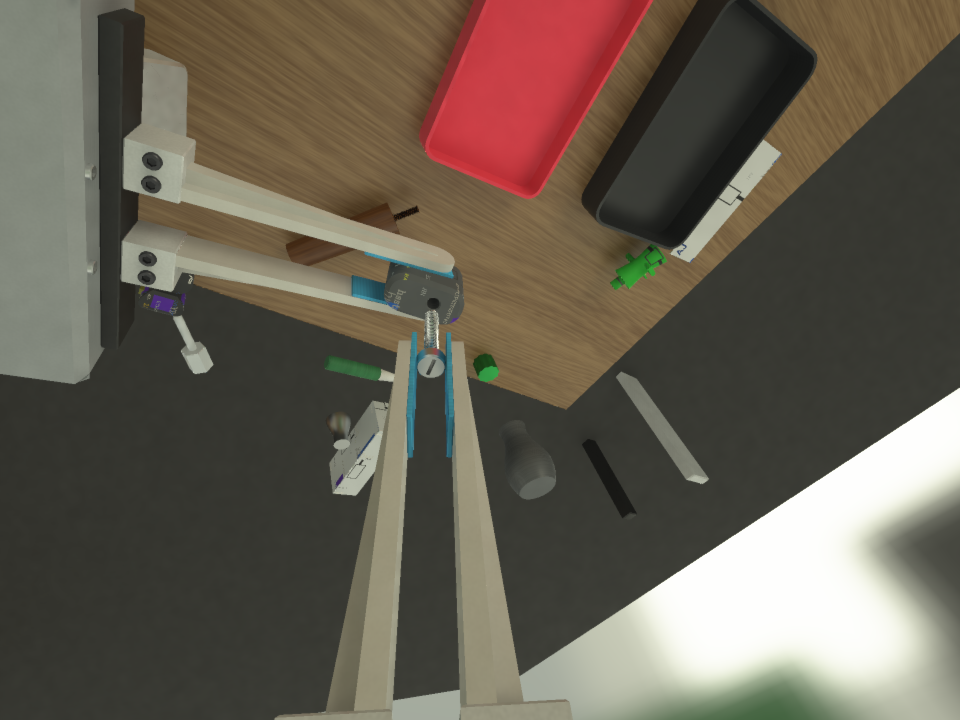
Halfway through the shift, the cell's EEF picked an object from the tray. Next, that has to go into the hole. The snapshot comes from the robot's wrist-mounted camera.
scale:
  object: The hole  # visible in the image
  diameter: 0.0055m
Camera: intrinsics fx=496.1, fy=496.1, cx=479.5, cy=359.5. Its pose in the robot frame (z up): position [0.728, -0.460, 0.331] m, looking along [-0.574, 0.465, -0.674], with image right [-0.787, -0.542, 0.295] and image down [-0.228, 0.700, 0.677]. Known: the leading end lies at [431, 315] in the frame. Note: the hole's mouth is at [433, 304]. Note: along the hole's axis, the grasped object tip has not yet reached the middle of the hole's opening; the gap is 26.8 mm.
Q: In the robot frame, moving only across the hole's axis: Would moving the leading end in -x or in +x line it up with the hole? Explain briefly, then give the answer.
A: Move right ≈ 0.5 mm, along [-0.85, -0.47, 0.25]
Move away from the camera ≈ 10.4 mm, along [-0.45, 0.88, 0.13]
x: 0.5 × -0.85 + 10.4 × -0.45 = -5.1 mm
Answer: -x
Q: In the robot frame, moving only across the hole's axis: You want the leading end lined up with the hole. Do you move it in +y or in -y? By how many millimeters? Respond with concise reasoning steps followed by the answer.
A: Move right ≈ 0.5 mm, along [-0.85, -0.47, 0.25]
Move away from the camera ≈ 10.4 mm, along [-0.45, 0.88, 0.13]
y: 0.5 × -0.47 + 10.4 × 0.88 = 8.9 mm
Answer: +y, 8.9 mm
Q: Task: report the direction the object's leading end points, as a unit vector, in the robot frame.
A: [-0.26, -0.02, -0.96]
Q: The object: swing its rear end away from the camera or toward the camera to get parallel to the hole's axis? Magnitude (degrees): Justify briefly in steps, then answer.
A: If it were straight, the object would be seen about 31° from end-on
It's seen about 32° from end-on
Its rear end leans 32 - 31 = 1° away from the camera, so its leading end points toward the camera
Answer: toward, 1°
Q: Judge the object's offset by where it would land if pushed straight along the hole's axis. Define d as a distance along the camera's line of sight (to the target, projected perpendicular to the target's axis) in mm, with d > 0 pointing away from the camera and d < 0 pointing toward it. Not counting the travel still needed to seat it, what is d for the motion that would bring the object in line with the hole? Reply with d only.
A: 10.4
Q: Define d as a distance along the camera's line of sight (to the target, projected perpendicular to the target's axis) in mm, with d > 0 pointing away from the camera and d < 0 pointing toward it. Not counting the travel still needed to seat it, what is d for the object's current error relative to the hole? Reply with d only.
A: -10.4
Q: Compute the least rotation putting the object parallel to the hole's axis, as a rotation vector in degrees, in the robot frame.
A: [1, 1, 0]
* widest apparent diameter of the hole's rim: 13 px
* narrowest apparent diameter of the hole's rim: 11 px
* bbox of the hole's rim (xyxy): [426, 298, 439, 309]
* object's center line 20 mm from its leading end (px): [431, 347]
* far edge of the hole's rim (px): [433, 309]
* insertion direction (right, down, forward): [-0.06, -0.58, 0.81]
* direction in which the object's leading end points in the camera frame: [-0.07, -0.61, 0.79]
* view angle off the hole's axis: 29°
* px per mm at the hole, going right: 2.4
